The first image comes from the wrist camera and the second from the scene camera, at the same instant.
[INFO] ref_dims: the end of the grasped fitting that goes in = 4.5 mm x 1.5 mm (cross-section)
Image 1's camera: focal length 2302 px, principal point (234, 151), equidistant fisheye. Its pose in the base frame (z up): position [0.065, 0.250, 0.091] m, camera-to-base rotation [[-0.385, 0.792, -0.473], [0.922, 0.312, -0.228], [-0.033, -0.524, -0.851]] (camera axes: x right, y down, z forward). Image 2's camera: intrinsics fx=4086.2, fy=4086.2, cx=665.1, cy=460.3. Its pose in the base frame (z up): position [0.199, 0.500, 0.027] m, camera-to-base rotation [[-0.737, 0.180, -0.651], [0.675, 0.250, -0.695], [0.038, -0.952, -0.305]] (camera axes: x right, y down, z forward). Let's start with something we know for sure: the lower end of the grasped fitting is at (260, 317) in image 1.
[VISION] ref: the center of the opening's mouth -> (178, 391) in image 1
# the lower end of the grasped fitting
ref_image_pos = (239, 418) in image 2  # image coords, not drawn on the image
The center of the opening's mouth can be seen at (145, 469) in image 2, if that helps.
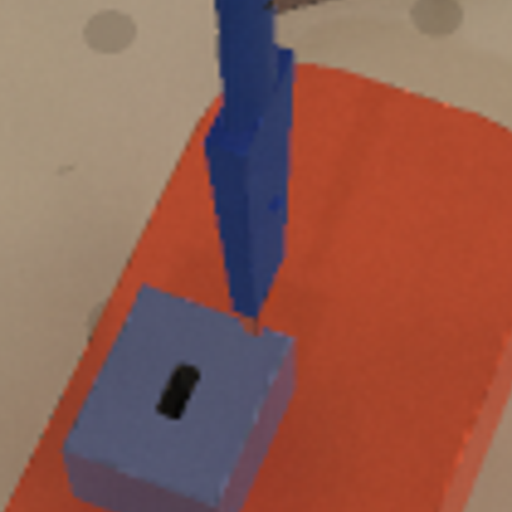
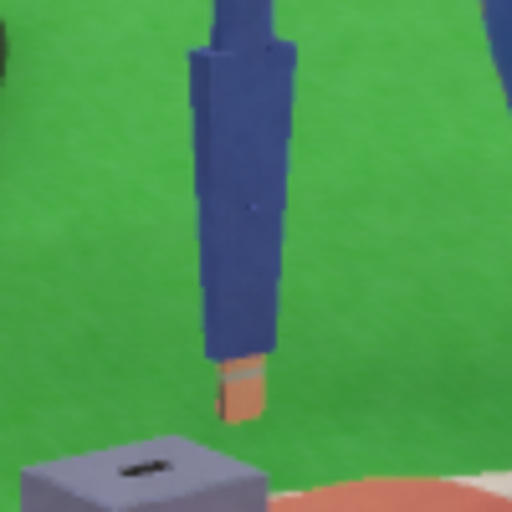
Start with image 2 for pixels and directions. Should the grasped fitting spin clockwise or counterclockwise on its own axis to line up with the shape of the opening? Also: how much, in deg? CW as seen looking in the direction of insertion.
0°
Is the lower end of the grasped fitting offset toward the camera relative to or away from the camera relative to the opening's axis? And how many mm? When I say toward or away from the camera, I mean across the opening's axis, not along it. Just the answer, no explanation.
0.2 mm away
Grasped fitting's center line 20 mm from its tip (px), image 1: (254, 199)
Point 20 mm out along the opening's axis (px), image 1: (164, 282)
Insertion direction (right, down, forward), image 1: [0.03, 0.52, 0.85]
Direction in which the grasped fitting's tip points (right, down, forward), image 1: [0.03, 0.53, 0.85]
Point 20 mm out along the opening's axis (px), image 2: (144, 259)
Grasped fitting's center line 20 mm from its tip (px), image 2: (241, 208)
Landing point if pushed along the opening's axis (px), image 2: (239, 468)
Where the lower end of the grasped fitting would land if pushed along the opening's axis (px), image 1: (261, 342)
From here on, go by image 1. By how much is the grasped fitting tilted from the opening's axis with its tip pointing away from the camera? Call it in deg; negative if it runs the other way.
0
